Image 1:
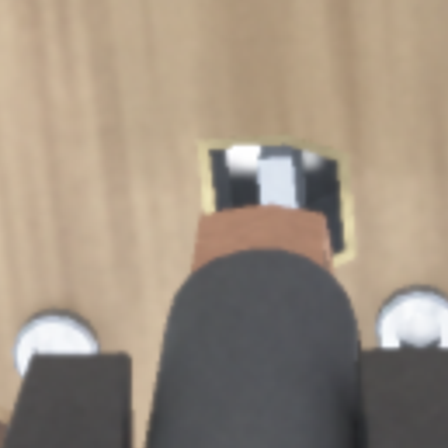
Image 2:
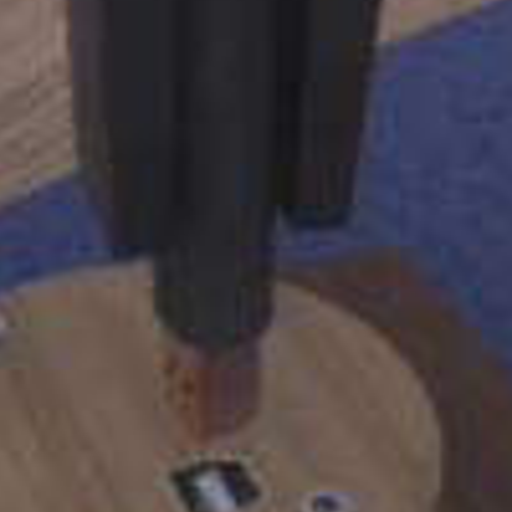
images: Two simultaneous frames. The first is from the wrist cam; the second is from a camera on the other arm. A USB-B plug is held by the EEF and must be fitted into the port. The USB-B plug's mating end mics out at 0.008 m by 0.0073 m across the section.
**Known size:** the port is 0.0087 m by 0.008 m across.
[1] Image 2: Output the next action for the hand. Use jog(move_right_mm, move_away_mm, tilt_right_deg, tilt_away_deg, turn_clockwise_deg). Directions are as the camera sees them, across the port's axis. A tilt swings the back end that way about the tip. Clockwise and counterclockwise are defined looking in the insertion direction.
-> jog(0.0, -0.1, -1, 0, 5)
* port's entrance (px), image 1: x=278, y=210
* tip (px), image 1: x=272, y=265
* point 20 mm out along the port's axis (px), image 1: x=263, y=336
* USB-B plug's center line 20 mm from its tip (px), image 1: x=260, y=407
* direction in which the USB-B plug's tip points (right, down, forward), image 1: [0.07, -0.36, 0.93]
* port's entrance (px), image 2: x=216, y=487
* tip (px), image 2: x=214, y=413
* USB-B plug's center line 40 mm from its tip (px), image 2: x=210, y=50
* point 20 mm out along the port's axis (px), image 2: x=212, y=330
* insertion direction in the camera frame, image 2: [0.04, 0.81, 0.58]
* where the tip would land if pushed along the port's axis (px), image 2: x=216, y=486
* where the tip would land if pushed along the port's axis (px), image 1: x=278, y=208

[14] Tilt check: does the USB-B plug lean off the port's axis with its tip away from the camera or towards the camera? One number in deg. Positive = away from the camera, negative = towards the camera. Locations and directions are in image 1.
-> 0

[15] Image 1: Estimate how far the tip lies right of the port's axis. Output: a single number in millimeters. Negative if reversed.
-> 0.0
